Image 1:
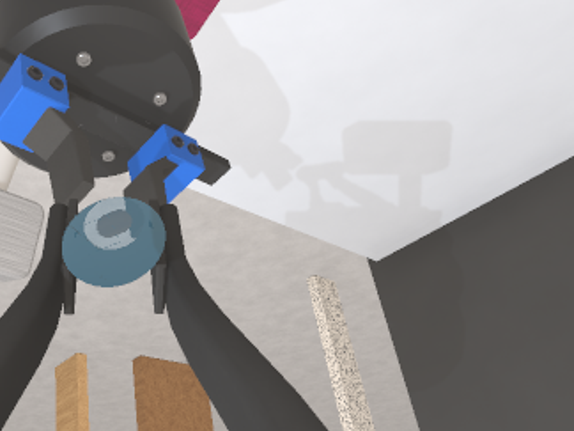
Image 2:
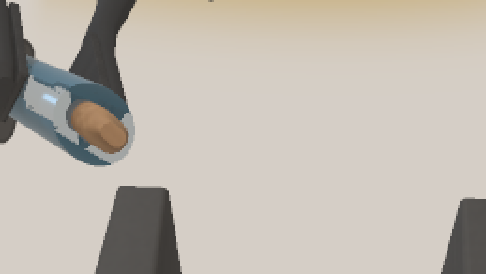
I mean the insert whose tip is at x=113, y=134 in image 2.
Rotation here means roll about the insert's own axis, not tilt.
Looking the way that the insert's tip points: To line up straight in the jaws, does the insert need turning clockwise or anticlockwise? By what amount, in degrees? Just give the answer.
21° clockwise
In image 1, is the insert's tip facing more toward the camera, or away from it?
Away
